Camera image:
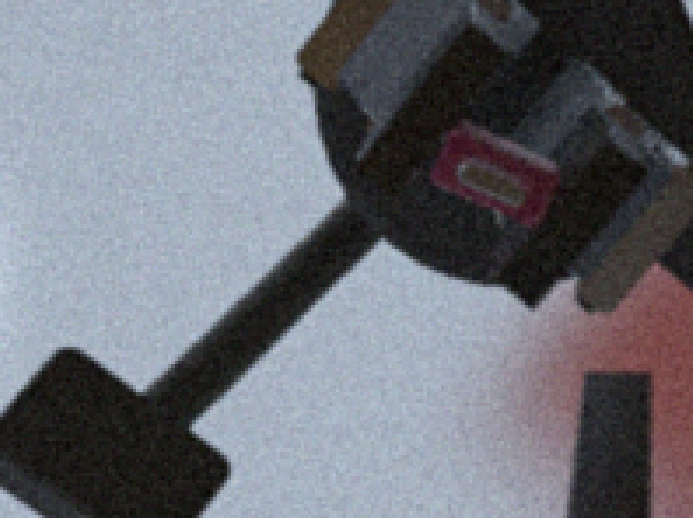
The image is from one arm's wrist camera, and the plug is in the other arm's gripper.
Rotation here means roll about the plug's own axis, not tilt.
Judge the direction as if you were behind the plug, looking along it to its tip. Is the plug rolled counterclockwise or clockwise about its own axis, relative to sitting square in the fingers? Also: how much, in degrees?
16° clockwise
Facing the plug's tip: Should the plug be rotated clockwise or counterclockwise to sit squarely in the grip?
Clockwise
